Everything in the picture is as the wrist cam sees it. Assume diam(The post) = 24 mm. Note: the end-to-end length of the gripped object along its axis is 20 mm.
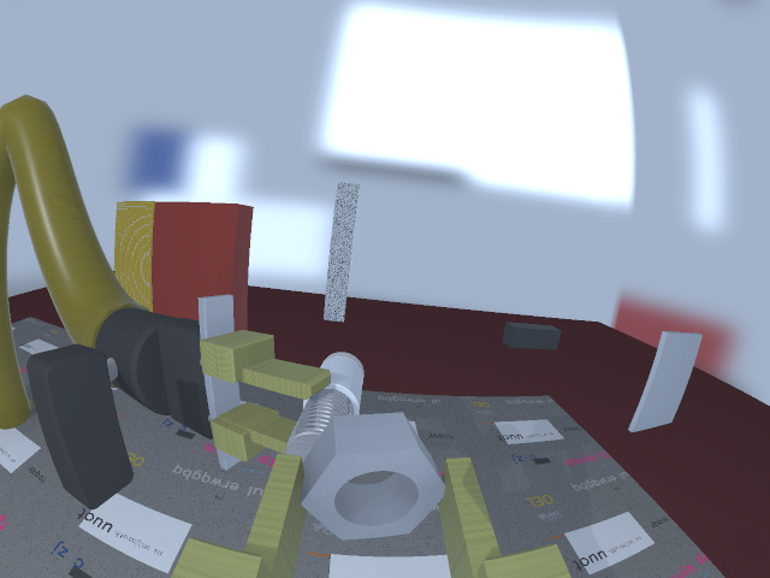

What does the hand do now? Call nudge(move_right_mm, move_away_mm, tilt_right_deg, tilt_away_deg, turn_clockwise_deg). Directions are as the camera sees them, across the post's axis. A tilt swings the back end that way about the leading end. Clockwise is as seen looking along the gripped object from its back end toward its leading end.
nudge(-18.4, 7.8, -10, -2, 0)

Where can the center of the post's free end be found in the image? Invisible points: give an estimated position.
(315, 458)

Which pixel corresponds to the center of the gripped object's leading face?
(367, 459)

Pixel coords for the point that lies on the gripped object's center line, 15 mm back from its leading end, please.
(374, 488)

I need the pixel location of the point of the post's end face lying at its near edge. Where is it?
(318, 434)

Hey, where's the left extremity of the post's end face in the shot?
(286, 451)

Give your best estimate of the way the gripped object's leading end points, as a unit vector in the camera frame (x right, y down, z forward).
[-0.18, -0.15, 0.97]

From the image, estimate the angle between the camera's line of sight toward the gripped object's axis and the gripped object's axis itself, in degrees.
40°

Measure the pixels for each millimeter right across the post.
2.7

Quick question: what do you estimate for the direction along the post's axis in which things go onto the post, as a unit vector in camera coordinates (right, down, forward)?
[-0.02, -0.08, 1.00]

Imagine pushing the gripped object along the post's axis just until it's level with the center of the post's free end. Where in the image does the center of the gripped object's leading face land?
(368, 451)

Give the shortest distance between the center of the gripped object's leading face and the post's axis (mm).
20.0 mm
